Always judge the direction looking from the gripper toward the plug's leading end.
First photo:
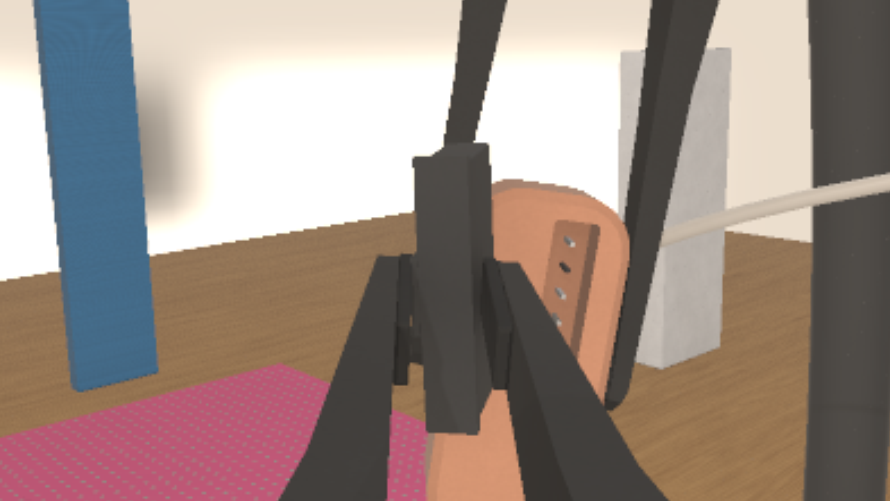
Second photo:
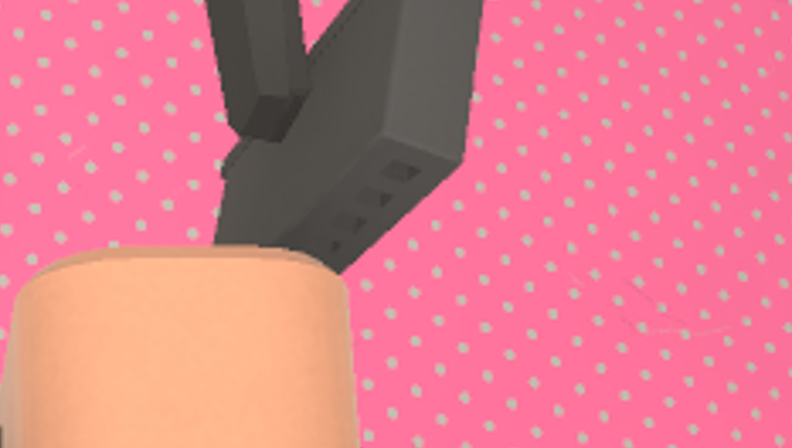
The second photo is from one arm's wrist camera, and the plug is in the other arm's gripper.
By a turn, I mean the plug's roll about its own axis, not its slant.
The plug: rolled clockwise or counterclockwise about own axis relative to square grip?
counterclockwise
